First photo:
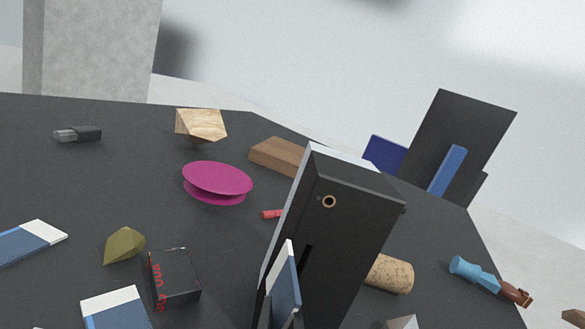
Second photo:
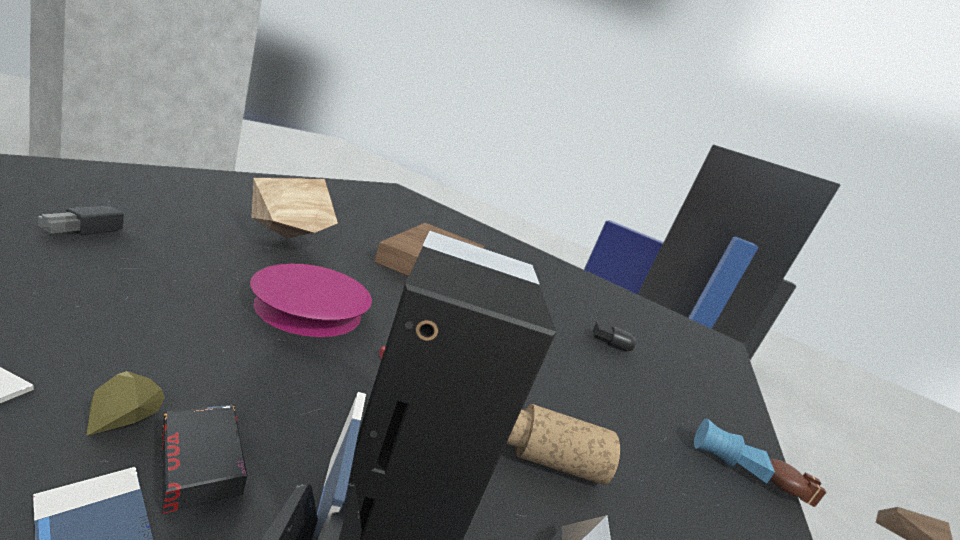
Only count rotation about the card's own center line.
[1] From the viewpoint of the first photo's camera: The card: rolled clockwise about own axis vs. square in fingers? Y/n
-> Yes

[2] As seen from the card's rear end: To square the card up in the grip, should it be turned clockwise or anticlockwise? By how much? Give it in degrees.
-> 25 deg anticlockwise

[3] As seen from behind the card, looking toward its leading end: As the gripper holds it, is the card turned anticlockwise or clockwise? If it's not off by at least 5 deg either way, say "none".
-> Clockwise
